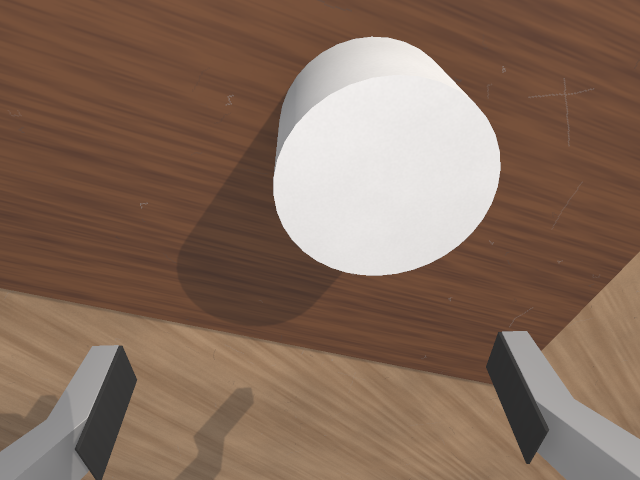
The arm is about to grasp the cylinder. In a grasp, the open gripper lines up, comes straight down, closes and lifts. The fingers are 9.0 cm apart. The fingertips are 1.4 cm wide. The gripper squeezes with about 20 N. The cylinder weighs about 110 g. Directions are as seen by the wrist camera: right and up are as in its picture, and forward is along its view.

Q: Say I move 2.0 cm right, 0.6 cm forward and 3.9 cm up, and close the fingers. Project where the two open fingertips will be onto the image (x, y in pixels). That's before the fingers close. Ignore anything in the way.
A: [218, 205] and [557, 195]

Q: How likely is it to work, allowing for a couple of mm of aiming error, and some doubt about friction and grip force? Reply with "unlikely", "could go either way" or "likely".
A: unlikely

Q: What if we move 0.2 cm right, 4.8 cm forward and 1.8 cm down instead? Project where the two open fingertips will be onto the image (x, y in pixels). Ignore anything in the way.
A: [195, 373] and [444, 364]

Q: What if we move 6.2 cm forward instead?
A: [200, 317] and [429, 309]

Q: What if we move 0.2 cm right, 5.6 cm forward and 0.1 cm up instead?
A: [201, 317] and [438, 309]

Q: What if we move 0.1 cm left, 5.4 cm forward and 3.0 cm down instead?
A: [192, 403] and [432, 393]

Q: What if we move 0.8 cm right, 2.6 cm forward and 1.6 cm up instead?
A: [195, 286] and [484, 277]

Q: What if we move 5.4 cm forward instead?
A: [194, 321] and [434, 313]
